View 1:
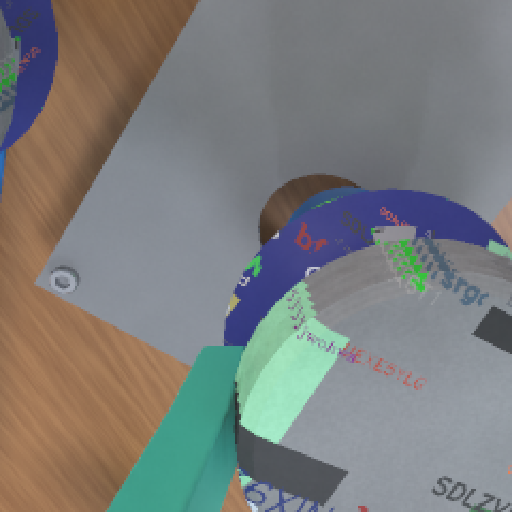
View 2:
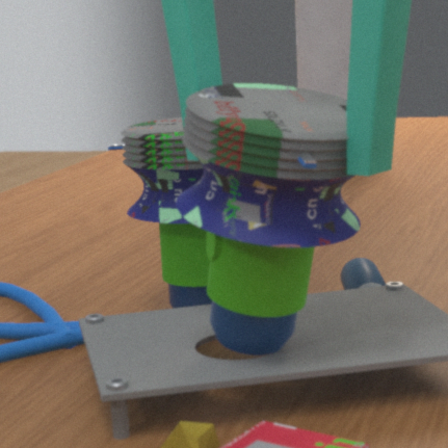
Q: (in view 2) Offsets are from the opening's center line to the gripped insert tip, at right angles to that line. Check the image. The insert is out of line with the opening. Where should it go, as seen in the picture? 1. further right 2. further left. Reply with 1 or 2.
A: 2
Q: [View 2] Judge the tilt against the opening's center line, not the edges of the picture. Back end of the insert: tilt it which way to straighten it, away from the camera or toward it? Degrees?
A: Away from the camera, 8°
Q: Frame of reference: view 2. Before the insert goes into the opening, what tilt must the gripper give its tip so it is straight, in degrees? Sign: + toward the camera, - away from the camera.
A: +8°
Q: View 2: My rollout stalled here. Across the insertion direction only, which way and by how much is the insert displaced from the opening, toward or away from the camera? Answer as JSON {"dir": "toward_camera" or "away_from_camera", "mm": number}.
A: {"dir": "toward_camera", "mm": 2.2}
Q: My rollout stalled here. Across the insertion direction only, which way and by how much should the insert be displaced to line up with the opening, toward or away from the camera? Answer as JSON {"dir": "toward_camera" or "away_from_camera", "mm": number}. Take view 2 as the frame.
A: {"dir": "away_from_camera", "mm": 2.2}
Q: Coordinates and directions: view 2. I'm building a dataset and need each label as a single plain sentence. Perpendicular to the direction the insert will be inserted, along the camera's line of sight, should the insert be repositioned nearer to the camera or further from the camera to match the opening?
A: It should be repositioned further from the camera.
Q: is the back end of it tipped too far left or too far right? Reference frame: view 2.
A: right
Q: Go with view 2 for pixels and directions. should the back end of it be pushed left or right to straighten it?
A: left
